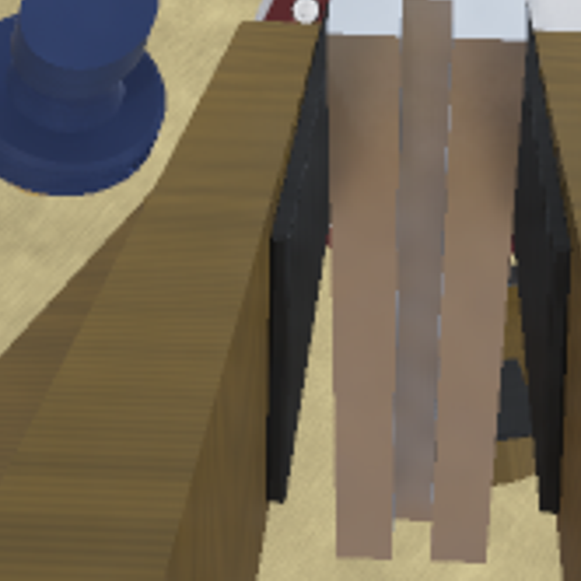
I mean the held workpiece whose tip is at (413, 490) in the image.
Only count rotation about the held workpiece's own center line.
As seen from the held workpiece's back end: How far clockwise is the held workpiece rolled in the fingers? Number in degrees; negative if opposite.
0.0
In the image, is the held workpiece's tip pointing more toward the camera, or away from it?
away
